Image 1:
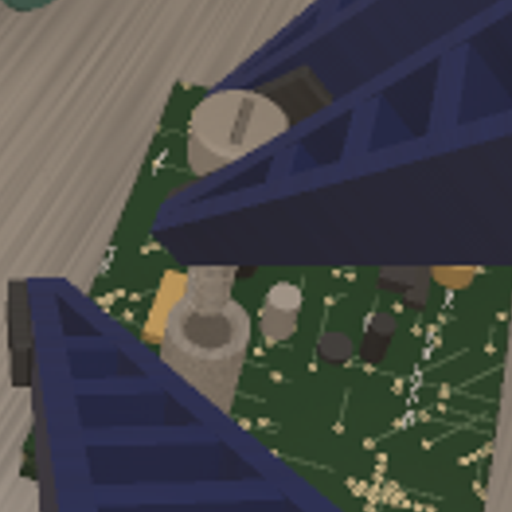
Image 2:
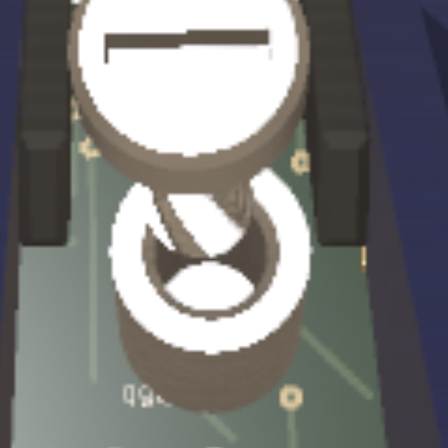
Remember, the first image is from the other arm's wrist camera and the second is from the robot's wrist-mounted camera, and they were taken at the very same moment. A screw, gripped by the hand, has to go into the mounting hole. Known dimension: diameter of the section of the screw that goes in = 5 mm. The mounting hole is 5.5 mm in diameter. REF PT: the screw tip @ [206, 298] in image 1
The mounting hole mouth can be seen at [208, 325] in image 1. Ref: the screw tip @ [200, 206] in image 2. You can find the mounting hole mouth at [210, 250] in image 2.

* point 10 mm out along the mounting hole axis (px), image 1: [221, 268]
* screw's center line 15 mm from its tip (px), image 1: [225, 207]
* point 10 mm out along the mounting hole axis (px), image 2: [211, 201]
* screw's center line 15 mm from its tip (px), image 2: [194, 125]
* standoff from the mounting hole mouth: 5.1 mm
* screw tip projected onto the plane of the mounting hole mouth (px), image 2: [200, 231]
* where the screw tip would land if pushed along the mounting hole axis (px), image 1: [200, 326]
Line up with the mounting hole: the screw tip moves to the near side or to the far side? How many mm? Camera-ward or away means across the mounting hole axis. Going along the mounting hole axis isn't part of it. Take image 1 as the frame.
0.4 mm to the far side
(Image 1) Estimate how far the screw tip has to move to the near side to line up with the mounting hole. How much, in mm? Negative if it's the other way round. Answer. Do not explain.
-0.4
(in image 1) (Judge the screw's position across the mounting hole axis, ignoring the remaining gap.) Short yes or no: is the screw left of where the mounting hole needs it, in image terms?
Yes
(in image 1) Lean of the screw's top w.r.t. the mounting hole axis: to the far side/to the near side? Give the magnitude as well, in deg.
1.0° to the near side
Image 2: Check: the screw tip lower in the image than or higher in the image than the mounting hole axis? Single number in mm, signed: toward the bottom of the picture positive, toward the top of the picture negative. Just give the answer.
-0.9
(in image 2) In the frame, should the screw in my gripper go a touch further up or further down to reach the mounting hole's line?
down
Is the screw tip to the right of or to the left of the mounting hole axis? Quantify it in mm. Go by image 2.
0.5 mm left
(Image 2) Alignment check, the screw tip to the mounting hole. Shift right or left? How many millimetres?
0.5 mm right
